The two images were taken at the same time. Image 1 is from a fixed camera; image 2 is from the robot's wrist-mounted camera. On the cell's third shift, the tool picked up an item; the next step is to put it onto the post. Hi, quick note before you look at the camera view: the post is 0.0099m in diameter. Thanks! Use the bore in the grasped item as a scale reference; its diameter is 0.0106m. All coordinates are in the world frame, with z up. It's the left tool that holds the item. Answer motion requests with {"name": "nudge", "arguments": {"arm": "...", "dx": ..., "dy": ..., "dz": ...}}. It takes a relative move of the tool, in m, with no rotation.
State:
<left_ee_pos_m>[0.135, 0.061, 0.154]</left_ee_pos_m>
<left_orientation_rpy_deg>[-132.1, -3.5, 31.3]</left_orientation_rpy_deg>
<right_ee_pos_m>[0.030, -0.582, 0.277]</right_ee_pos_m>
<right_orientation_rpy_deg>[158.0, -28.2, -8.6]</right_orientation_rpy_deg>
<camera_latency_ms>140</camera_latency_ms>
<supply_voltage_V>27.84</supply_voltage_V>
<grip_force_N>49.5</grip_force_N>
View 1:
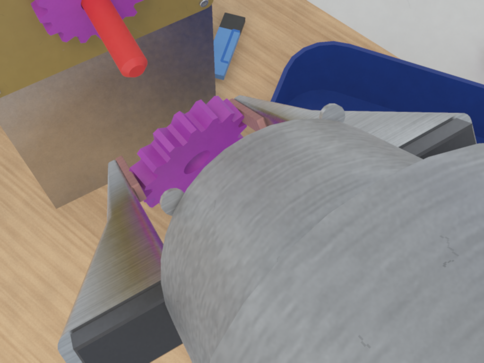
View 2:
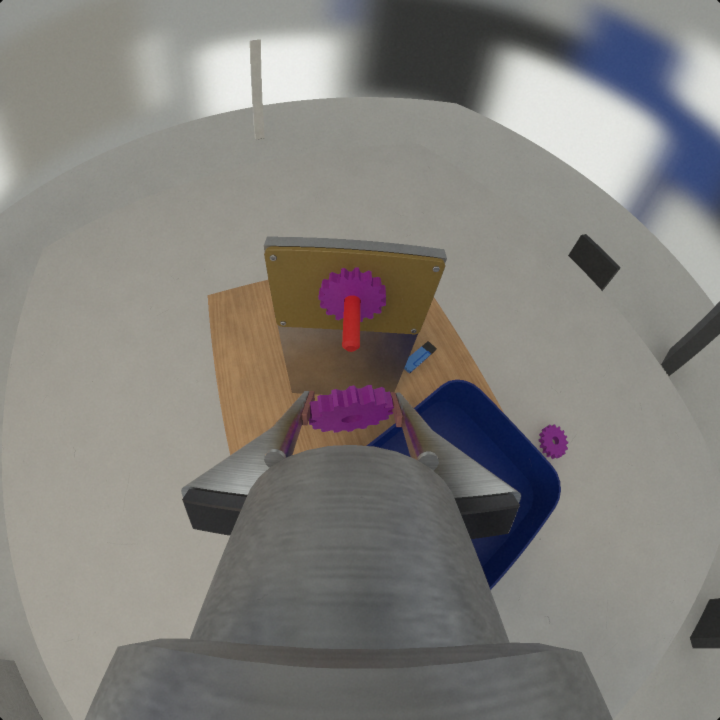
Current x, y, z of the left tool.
[0.135, 0.061, 0.154]
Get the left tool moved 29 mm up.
{"name": "nudge", "arguments": {"arm": "left", "dx": 0.000, "dy": 0.000, "dz": 0.029}}
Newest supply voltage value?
27.84 V
